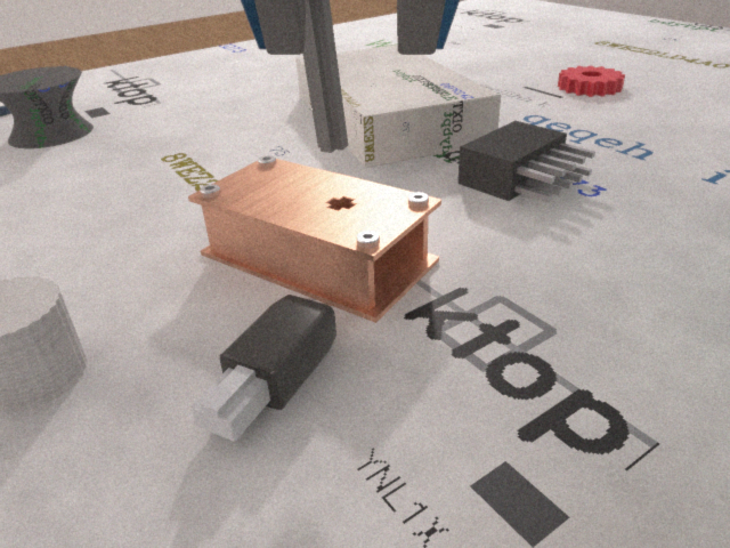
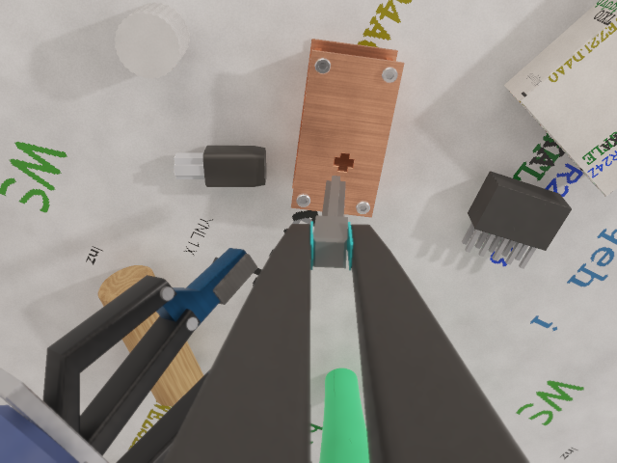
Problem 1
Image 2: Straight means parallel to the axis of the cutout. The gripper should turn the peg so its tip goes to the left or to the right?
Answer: So the tip goes to the left.
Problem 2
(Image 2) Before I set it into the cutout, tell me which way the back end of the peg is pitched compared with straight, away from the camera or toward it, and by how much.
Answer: Toward the camera by 3°
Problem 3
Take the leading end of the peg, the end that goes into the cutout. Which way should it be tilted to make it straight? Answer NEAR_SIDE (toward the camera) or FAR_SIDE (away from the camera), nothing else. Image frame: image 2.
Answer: NEAR_SIDE
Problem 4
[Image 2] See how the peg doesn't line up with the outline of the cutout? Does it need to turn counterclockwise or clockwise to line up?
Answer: clockwise
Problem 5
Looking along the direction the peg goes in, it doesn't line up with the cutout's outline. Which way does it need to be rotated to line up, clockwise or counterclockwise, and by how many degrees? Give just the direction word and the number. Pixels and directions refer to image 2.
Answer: clockwise 7
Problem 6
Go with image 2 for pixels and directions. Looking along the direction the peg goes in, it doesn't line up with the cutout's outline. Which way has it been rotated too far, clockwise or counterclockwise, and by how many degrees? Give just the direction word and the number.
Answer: counterclockwise 7
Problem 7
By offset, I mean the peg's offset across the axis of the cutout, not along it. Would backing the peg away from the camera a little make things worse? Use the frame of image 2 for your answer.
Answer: Yes
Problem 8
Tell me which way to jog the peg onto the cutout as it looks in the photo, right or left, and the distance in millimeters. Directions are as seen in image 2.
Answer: Right, 5 millimeters
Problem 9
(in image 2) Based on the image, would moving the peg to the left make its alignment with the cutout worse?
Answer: Yes
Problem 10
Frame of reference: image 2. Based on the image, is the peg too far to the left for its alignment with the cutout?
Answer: Yes
